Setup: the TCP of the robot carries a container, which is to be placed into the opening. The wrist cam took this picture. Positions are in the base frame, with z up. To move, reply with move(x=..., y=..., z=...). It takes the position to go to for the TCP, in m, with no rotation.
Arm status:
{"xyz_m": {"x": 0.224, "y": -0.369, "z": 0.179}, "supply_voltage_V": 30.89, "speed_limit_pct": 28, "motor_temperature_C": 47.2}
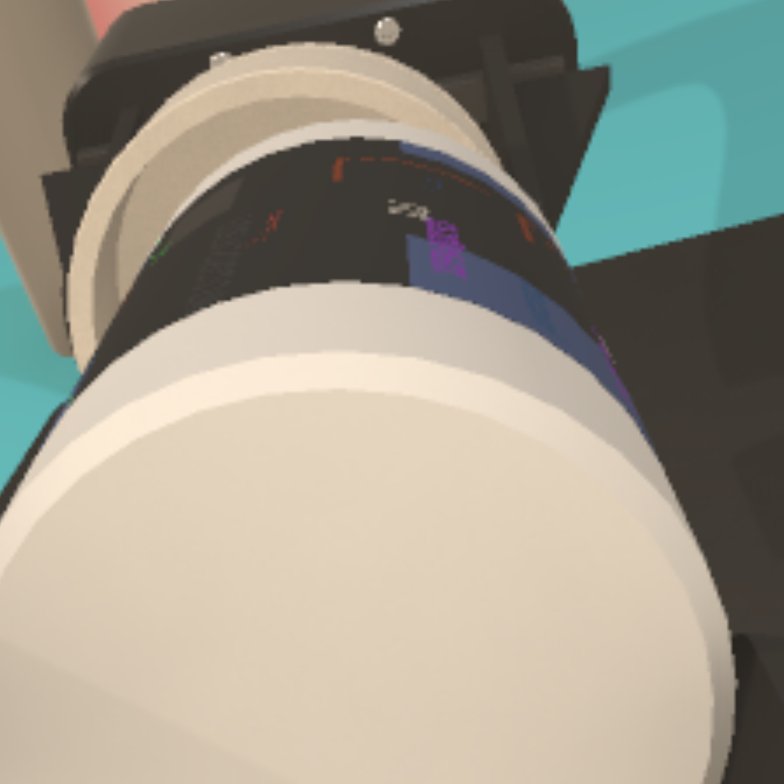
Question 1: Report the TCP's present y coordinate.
-0.369
